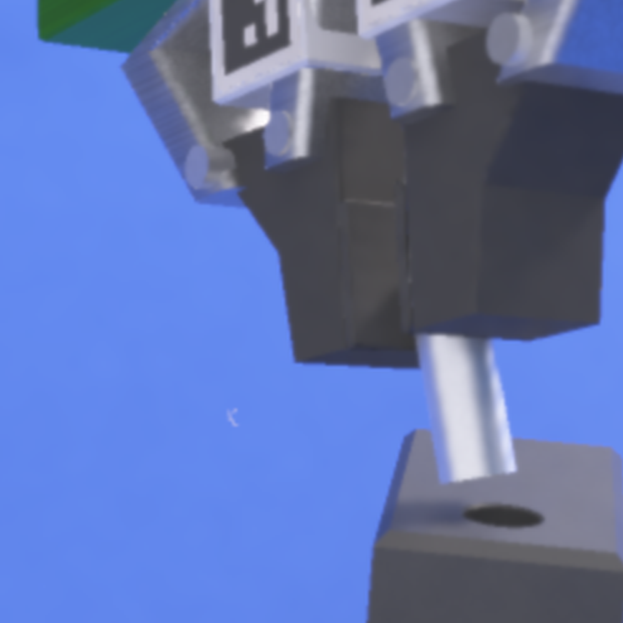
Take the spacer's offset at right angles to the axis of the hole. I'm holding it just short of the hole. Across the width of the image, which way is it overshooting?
To the left.

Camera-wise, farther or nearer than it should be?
Farther

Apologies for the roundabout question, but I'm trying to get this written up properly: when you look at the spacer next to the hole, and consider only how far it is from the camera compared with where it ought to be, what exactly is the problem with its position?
It's too far from the camera

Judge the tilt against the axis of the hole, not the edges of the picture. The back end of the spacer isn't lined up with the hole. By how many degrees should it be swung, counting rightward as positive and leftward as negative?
+14.9°

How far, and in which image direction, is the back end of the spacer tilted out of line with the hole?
14.9° to the left

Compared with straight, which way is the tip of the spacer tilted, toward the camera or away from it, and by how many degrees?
Toward the camera, 15.9°
